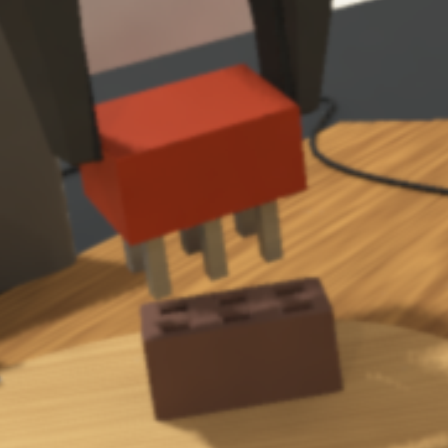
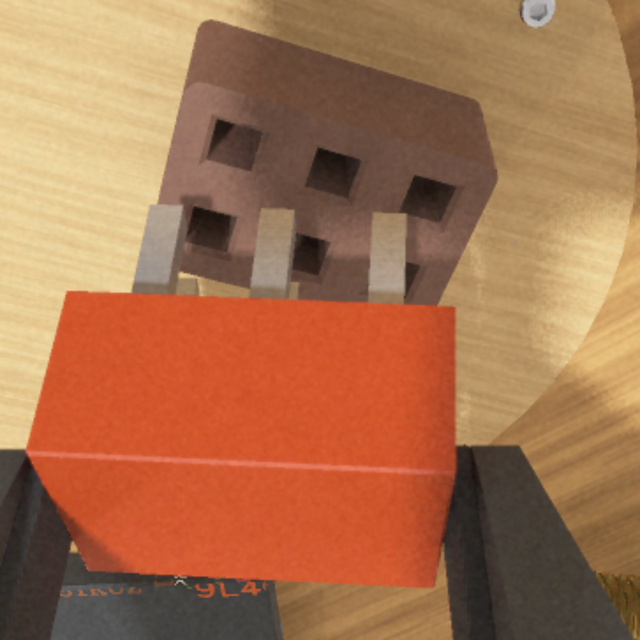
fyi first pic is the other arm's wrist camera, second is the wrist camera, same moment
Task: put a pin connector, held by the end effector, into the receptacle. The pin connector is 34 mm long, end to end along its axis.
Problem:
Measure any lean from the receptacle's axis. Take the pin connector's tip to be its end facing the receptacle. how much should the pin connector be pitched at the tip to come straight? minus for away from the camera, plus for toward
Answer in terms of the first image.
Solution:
+15°
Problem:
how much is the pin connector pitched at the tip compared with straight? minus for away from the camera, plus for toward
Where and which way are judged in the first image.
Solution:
-15°
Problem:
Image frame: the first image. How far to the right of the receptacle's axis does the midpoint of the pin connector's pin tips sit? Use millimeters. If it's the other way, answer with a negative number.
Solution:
-4.4
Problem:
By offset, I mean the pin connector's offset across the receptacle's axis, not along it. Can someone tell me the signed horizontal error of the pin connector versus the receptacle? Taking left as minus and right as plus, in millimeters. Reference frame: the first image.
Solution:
-4.4 mm
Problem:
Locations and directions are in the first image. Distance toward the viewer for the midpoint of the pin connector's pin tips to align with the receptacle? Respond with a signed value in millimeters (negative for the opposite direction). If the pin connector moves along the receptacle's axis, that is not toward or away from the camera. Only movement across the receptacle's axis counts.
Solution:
0.0
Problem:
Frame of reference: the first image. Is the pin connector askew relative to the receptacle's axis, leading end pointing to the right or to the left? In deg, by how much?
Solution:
left, 1°
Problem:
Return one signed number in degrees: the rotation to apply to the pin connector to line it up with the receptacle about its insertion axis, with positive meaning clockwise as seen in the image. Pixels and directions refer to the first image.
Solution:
18
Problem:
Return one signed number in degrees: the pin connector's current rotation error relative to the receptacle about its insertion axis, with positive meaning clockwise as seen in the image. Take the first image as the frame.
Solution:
-18
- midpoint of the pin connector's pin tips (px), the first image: (205, 262)
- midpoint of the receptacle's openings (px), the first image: (233, 307)
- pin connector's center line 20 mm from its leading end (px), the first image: (192, 173)
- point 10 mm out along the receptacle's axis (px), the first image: (226, 260)
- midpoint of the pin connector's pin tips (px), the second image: (281, 257)
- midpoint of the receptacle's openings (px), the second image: (318, 217)
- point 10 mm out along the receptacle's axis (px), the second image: (318, 265)
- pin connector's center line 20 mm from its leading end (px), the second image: (264, 405)
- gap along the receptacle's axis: 10.2 mm
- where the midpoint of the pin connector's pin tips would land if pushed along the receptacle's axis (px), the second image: (283, 208)
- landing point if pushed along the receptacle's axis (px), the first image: (212, 310)
